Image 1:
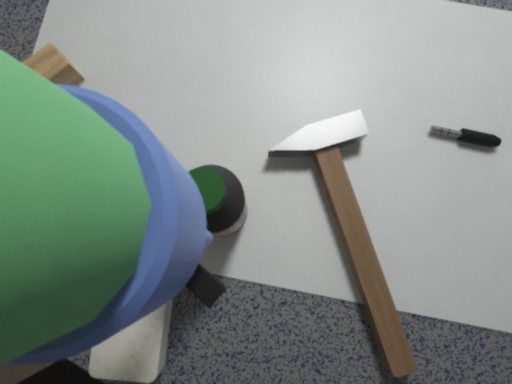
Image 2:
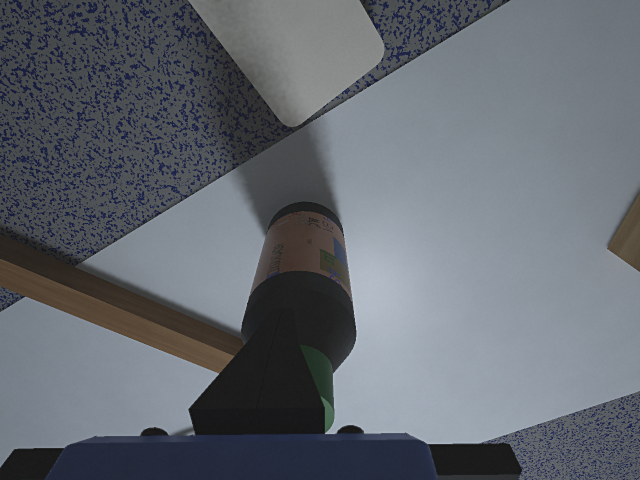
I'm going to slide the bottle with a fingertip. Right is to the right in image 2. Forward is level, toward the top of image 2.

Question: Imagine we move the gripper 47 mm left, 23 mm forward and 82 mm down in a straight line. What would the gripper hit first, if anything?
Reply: Nothing
